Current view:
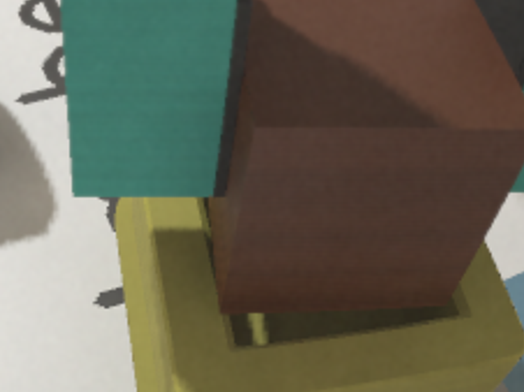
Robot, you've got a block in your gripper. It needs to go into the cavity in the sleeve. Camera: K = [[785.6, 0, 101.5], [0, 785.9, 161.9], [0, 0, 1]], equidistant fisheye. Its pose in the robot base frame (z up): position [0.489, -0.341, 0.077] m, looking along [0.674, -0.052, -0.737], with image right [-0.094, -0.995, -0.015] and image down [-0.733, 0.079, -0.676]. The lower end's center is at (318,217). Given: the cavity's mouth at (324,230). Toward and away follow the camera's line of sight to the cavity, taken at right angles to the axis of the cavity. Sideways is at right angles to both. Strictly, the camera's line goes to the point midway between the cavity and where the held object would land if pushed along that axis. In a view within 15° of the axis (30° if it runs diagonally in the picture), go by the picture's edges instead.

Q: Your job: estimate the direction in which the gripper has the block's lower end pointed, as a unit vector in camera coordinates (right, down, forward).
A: [0.01, 0.68, 0.74]

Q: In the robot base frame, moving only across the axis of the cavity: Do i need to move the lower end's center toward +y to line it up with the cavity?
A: No

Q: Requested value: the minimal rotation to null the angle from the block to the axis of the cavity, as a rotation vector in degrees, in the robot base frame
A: [0, 0, 0]

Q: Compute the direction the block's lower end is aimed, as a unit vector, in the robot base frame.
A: [0.00, 0.00, -1.00]

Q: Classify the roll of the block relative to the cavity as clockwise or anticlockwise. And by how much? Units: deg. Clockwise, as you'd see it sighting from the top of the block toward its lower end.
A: Clockwise, 6°

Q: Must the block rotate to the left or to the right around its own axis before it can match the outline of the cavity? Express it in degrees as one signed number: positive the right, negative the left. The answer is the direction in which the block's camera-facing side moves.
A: 6

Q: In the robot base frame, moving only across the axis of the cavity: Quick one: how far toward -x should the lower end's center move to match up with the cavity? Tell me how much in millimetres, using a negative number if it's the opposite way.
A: 1

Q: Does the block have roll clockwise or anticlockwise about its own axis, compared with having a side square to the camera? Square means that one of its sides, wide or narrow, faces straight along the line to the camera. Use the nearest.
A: Anticlockwise

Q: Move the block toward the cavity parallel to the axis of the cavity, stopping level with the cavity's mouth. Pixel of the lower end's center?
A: (316,224)

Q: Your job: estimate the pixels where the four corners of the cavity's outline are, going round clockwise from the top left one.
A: (194,156), (390,140), (463,310), (236,342)

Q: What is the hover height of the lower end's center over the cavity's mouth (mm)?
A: 1 mm

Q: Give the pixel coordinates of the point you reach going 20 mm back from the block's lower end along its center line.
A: (363,61)

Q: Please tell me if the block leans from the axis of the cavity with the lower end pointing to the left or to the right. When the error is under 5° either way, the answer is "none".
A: none

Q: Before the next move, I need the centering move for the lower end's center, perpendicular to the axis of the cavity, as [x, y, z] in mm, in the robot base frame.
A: [-0.9, -0.6, 0.0]

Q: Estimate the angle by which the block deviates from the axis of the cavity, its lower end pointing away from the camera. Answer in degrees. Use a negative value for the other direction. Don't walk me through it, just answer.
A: 0

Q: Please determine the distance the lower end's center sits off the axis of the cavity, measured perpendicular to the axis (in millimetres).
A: 1 mm
